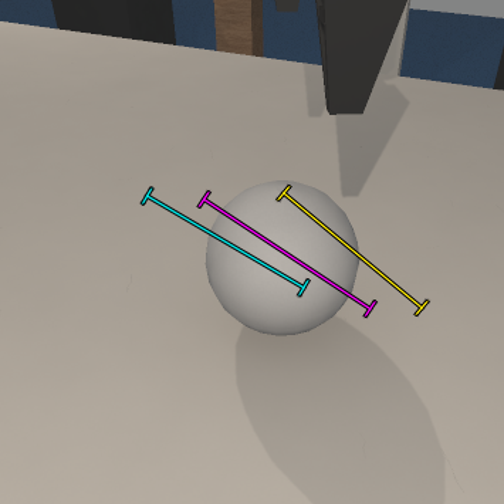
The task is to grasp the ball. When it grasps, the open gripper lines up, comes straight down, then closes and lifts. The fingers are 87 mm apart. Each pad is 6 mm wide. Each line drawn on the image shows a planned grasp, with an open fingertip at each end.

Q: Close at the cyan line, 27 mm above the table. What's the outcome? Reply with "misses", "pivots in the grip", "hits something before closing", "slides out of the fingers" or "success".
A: hits something before closing
